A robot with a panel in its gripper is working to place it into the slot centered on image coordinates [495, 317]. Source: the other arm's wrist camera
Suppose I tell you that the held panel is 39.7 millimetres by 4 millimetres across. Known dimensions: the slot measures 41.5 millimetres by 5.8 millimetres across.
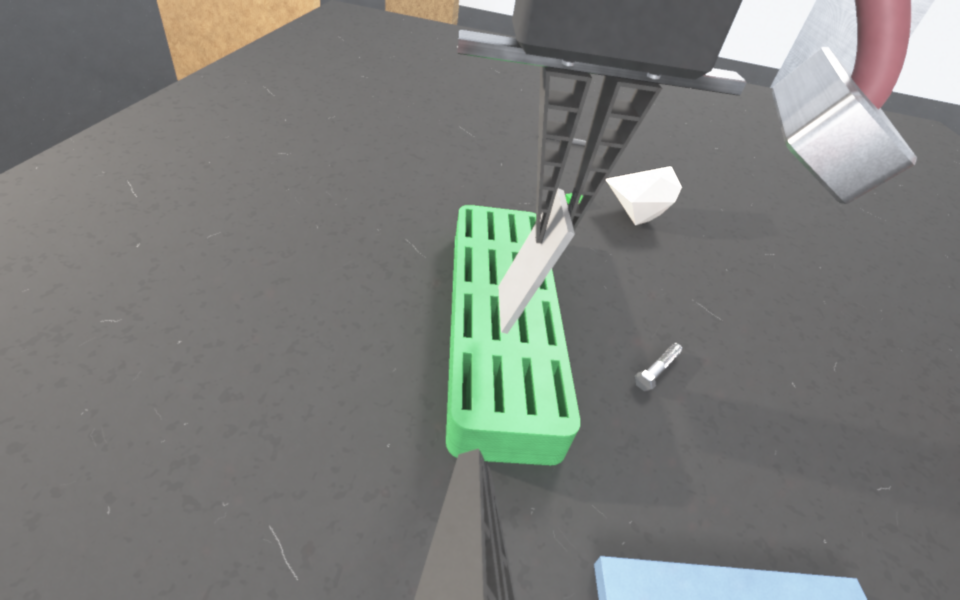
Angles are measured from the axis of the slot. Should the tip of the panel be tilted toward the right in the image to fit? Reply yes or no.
yes

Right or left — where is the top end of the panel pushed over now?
It is pushed over to the right.

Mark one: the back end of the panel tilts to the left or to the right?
right

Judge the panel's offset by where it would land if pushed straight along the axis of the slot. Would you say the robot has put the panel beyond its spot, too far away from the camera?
No

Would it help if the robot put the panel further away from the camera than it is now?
Yes

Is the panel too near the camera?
Yes

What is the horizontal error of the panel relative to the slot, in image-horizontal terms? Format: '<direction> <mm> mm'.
right 3 mm

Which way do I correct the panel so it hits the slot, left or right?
left
